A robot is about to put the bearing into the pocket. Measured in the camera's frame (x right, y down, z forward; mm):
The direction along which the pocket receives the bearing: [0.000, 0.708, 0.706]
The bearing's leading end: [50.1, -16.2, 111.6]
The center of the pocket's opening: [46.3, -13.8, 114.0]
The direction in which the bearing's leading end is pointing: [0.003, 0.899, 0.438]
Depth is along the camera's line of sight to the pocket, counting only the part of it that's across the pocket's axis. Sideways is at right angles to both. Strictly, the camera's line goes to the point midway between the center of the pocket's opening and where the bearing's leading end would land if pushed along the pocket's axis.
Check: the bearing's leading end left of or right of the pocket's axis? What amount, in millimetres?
Right, 3.4 mm

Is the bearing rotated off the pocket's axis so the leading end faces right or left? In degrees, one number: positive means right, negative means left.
+9

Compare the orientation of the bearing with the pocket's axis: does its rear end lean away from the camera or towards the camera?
Away

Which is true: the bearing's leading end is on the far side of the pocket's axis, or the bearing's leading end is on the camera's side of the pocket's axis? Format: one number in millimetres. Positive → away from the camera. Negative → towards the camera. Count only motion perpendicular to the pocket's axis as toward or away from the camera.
+1.8
